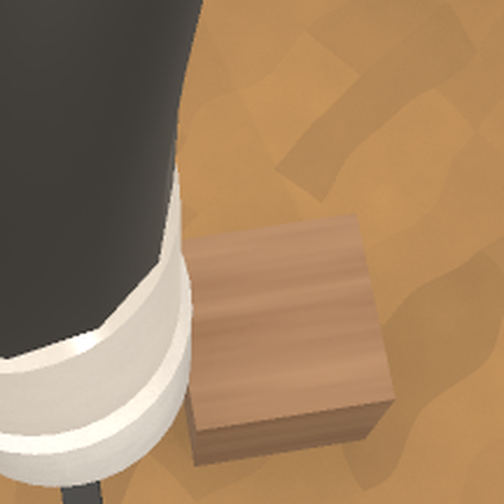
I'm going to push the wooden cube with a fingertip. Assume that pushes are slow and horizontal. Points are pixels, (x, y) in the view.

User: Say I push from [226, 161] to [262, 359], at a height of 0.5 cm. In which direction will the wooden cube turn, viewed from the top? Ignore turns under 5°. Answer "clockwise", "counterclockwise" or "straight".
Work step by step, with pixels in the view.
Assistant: In the view, it goes mostly down.
The center of mass is at [270, 347]. Projected to the push's height, it's at [265, 366].
The push's line passes through the center of mass.
Pushing down, through the center of mass, slides it with almost no turn.
Answer: straight
